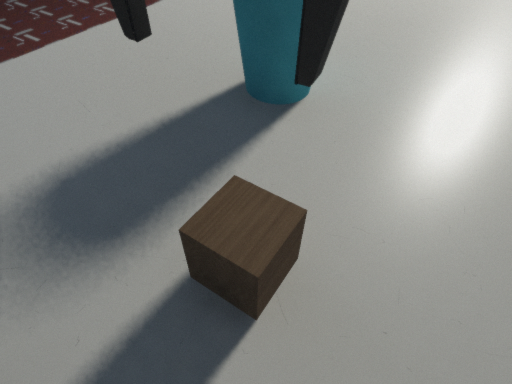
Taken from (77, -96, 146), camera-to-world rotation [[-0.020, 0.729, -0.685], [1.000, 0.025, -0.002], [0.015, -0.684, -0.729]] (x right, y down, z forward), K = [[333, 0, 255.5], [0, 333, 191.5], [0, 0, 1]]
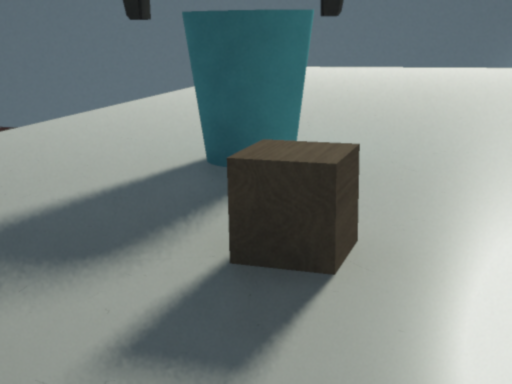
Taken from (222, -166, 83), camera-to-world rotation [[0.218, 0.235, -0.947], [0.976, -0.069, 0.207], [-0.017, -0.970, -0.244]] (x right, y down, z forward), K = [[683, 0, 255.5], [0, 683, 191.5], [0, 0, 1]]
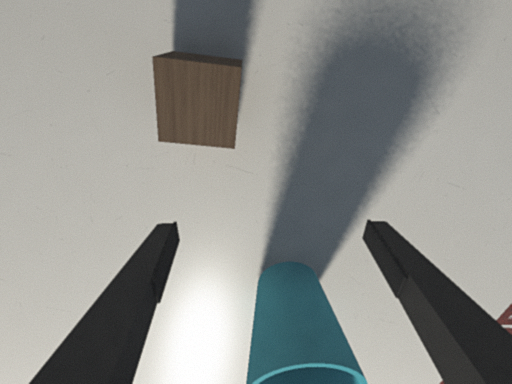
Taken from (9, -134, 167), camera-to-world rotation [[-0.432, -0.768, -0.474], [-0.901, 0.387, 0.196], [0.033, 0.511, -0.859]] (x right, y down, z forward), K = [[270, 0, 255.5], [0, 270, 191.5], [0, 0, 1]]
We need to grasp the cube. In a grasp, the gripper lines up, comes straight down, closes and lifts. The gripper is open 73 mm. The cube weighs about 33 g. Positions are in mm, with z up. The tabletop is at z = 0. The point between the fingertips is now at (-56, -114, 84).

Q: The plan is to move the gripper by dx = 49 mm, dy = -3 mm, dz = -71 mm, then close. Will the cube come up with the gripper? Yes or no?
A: Yes
